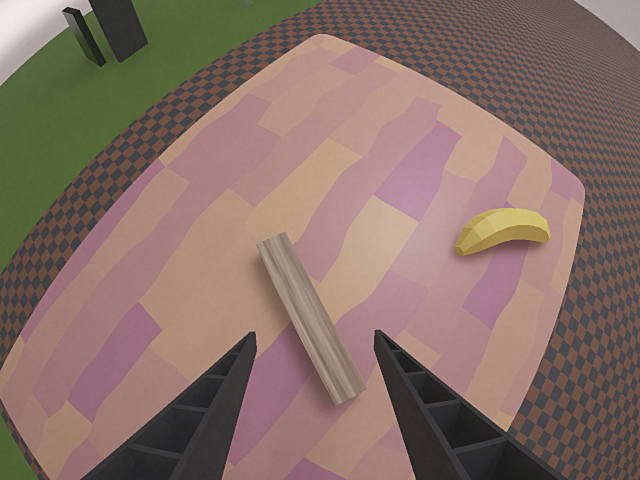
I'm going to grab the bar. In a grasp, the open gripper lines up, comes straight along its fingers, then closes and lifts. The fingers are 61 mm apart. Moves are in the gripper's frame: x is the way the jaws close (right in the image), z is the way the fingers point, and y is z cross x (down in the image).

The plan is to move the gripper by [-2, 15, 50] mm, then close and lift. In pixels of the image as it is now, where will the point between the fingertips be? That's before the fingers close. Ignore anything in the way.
[312, 328]

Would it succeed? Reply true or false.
false

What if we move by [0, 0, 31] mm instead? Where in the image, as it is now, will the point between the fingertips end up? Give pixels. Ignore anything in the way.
[314, 319]

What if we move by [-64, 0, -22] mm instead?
[181, 357]
